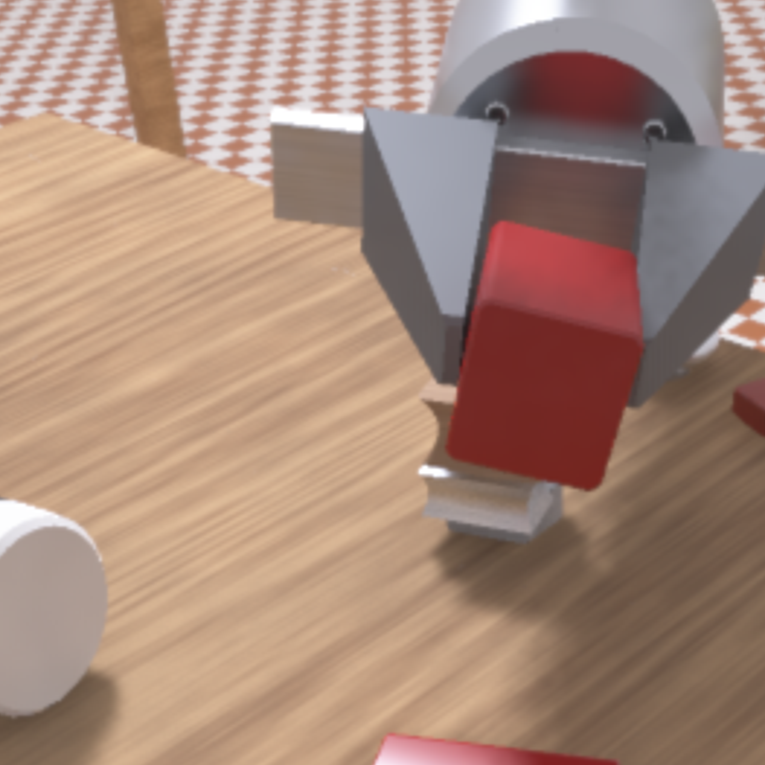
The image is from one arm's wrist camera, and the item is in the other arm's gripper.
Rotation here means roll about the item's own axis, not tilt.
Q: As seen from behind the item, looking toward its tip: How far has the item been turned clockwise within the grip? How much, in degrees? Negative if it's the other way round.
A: -7
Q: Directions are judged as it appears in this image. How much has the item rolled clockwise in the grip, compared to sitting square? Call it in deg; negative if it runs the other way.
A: 7
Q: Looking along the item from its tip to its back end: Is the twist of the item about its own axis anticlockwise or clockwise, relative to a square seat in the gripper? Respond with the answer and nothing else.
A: Clockwise
